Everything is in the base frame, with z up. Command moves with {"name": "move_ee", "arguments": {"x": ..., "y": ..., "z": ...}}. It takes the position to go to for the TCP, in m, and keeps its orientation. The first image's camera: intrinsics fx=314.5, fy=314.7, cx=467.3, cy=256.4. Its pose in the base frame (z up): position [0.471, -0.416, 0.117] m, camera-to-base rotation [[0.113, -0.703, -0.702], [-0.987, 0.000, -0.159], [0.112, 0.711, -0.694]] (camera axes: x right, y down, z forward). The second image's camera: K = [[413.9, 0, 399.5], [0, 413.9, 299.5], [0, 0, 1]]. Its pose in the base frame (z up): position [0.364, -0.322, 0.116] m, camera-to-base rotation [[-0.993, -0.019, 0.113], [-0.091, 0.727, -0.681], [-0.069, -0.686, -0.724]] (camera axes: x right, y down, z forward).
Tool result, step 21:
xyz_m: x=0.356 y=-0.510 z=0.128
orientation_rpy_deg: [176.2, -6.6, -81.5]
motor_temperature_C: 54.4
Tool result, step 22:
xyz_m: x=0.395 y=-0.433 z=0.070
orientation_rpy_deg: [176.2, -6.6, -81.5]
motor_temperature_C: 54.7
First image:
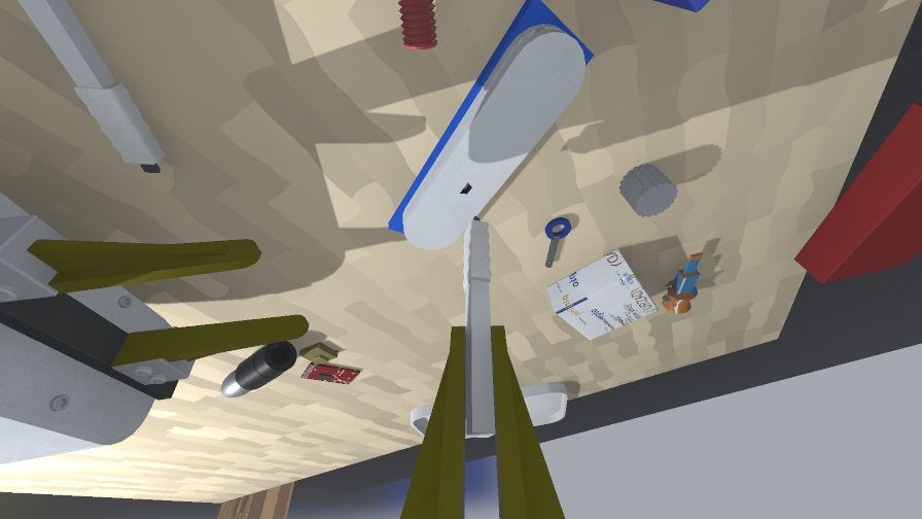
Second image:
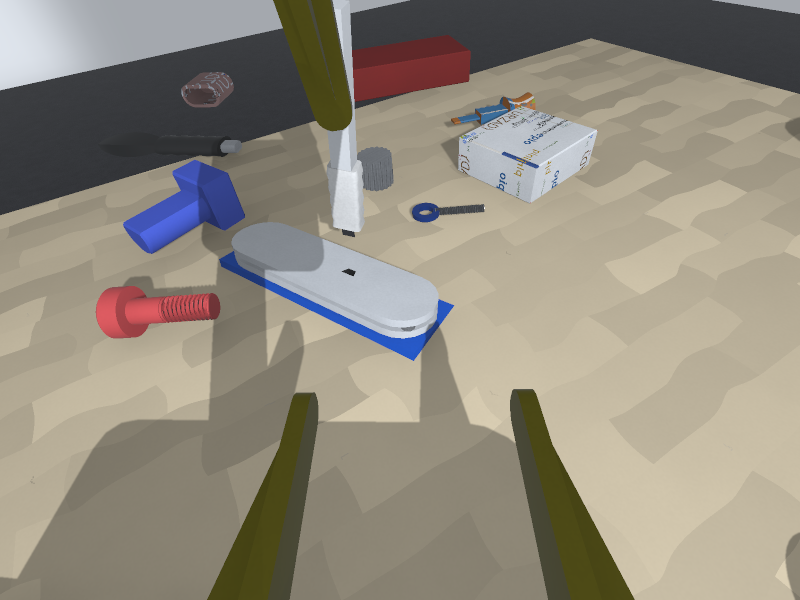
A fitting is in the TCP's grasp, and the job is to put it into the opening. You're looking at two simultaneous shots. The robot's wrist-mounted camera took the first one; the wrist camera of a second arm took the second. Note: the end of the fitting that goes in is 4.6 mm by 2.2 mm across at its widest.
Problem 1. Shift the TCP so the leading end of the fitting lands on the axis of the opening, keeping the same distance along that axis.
{"name": "move_ee", "arguments": {"x": 0.396, "y": -0.433, "z": 0.070}}
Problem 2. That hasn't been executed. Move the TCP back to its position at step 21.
{"name": "move_ee", "arguments": {"x": 0.356, "y": -0.510, "z": 0.128}}
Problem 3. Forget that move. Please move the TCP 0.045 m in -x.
{"name": "move_ee", "arguments": {"x": 0.350, "y": -0.433, "z": 0.070}}
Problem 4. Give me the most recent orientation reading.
[176.2, -6.6, -81.5]
